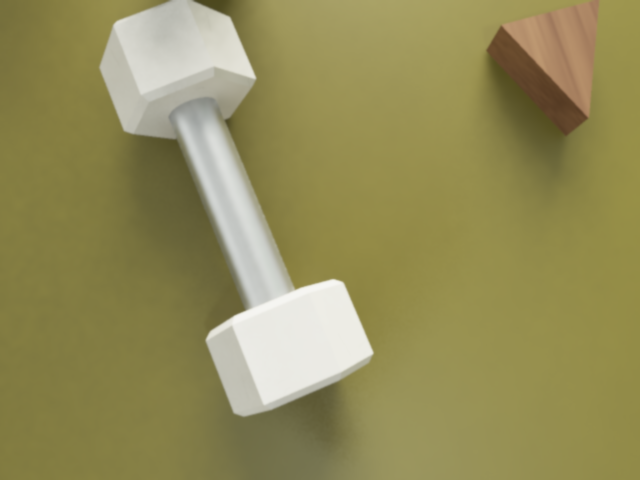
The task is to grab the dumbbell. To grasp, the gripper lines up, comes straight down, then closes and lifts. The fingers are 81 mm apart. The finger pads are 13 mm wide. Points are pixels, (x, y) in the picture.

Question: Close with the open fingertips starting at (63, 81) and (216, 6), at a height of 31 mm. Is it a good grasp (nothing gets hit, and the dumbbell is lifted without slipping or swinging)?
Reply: No
